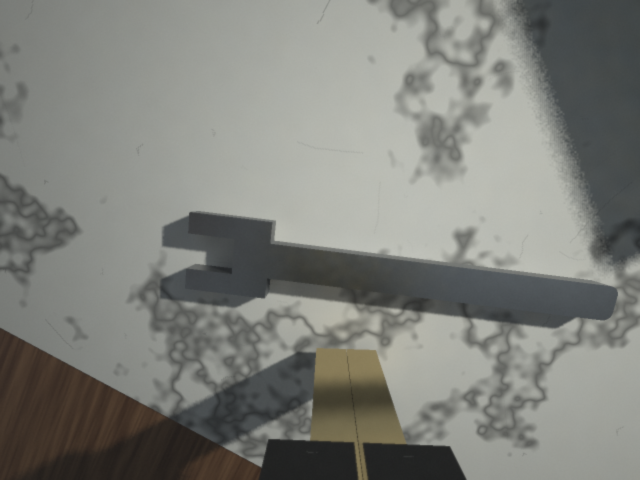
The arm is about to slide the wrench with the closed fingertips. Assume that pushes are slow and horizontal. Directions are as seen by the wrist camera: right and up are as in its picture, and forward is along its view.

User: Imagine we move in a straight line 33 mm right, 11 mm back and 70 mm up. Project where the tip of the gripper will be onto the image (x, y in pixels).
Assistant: (430, 197)

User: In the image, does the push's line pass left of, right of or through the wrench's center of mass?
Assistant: Right of it

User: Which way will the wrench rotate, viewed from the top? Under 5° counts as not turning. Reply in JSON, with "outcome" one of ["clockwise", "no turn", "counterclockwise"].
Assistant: {"outcome": "counterclockwise"}
